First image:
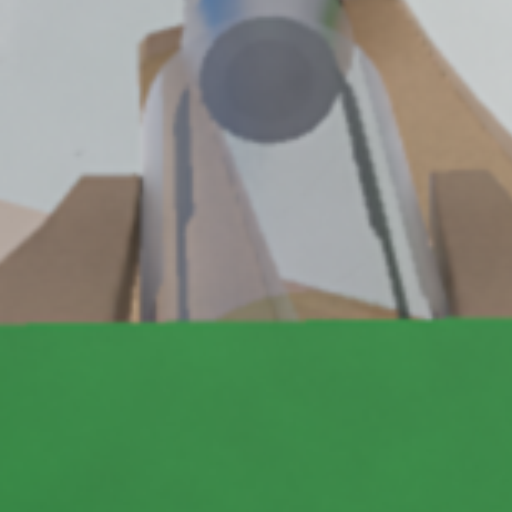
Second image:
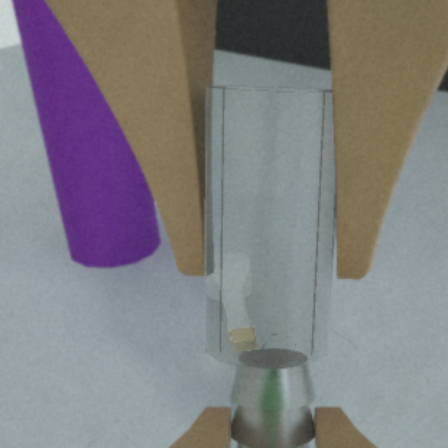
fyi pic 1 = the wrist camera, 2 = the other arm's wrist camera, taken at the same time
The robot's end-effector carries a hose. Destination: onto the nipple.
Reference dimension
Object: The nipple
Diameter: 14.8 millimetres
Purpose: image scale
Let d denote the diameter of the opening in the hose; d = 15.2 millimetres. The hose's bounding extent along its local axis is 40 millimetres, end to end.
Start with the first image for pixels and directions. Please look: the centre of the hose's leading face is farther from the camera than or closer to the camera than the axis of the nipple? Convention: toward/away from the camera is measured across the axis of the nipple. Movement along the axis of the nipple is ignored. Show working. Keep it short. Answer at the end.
The first image: leading end at (267, 127), nipple at (269, 81)
The second image: leading end at (266, 348), nipple at (272, 358)
Let g be the gap along the axis, d the offset away from the first image's camera, and s the offset to the right in the first image
s ≈ -0.4 mm
In the first image it looks 3.7 mm out along the axis: 0.42 g + 0.91 d = 3.7
In the second image it looks 1.5 mm out along the axis: 0.96 g - 0.28 d - 0.07 s = 1.5
Solving: g = 2.4 mm, d = 3.0 mm
Final answer: Farther
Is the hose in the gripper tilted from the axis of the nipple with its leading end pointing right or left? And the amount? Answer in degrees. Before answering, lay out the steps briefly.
Leading end at (267, 127)
20 mm back along its center line: (284, 257)
If it were straight, that would be at (274, 254)
The difference has a component of 10.2 px right
At about 14.2 px/mm, that's 10.2 / 14.2 = 0.7 mm
Its rear end leans asin(0.7 / 20) = 2° that way, so its leading end points left
Final answer: Left, 2 degrees
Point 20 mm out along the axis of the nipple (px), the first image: (277, 199)
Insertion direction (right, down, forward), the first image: [-0.05, -0.34, 0.94]
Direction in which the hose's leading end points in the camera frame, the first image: [-0.09, -0.36, 0.93]
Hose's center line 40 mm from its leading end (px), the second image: (274, 91)
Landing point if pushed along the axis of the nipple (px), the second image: (266, 363)
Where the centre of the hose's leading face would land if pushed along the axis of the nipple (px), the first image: (266, 113)
